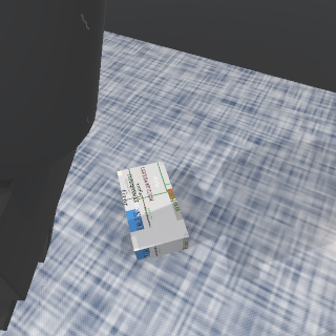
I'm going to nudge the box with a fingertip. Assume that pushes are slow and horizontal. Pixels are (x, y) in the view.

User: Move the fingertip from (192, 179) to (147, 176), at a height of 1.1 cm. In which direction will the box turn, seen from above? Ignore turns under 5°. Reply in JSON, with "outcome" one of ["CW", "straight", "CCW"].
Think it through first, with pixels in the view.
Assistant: In the view, it goes mostly left.
The center of mass is at (151, 208).
The push's line passes above the center of mass.
Pushing left, above the center of mass, turns it counterclockwise.
Answer: {"outcome": "CCW"}
